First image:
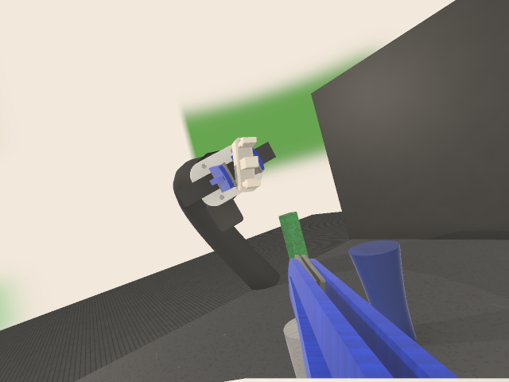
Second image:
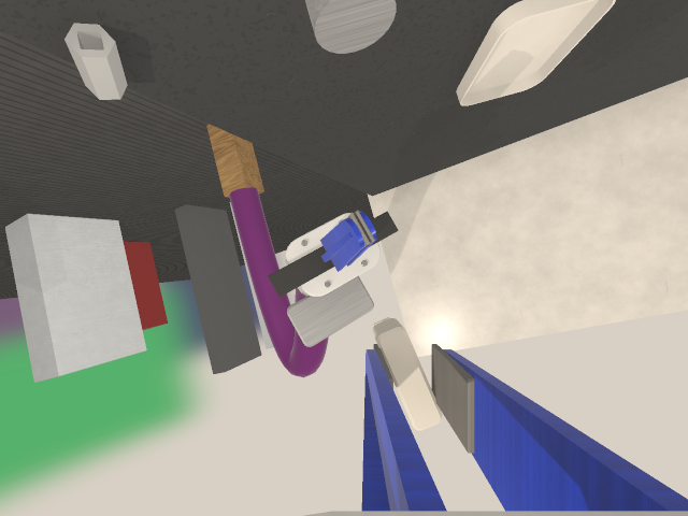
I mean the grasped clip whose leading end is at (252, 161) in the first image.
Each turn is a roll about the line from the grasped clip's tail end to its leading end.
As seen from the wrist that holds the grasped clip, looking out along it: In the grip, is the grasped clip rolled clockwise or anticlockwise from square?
anticlockwise

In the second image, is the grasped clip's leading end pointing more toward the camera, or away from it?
away

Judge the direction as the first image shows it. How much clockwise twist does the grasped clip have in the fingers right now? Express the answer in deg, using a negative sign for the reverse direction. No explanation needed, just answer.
+23

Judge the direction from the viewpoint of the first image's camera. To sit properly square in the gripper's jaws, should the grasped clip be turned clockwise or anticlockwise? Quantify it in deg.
23° anticlockwise
